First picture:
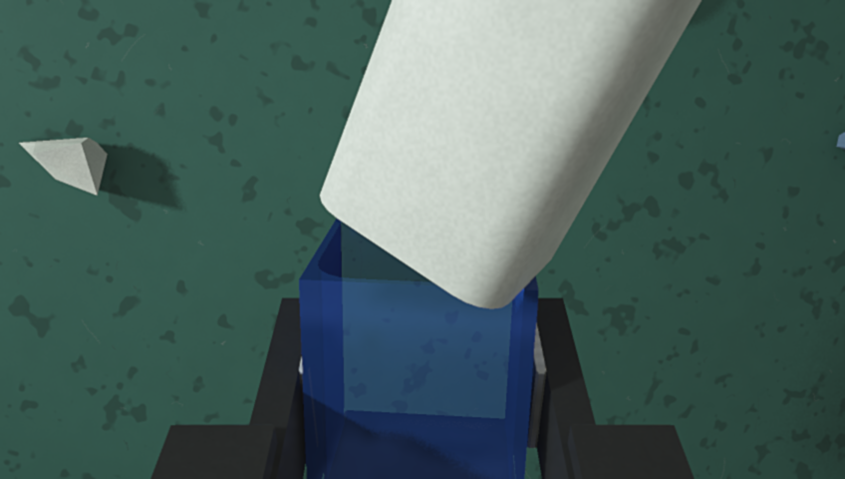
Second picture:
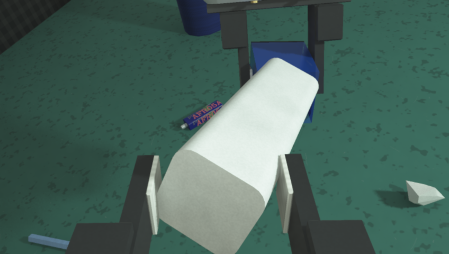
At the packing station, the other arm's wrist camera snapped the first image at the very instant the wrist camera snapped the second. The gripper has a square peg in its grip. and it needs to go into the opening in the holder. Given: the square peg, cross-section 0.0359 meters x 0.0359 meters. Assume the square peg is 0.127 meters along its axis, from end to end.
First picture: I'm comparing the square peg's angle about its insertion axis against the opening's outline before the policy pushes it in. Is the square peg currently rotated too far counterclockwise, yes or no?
No.

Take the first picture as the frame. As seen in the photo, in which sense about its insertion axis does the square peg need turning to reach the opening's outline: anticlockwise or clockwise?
anticlockwise

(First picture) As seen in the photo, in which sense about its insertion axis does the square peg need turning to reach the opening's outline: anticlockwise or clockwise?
anticlockwise

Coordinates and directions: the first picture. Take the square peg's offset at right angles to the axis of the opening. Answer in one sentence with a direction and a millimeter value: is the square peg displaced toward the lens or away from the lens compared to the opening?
It is displaced 10 mm toward the lens.

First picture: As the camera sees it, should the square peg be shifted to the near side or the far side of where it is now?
the far side

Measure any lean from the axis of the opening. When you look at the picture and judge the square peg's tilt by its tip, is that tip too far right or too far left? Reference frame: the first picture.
The tip is too far left.

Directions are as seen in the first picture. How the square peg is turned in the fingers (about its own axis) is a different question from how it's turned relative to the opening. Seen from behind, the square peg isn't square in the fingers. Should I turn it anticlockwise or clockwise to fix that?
anticlockwise

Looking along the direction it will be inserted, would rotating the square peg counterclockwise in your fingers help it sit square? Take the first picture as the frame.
Yes

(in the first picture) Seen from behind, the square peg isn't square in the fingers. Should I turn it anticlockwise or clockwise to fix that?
anticlockwise

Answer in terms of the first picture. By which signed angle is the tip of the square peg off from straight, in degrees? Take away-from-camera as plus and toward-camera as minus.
+11°

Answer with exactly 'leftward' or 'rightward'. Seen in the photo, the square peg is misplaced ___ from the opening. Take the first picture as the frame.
rightward

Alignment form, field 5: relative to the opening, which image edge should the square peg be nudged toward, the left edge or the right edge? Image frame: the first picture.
Left edge

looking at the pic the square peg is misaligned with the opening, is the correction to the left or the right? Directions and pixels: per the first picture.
to the left
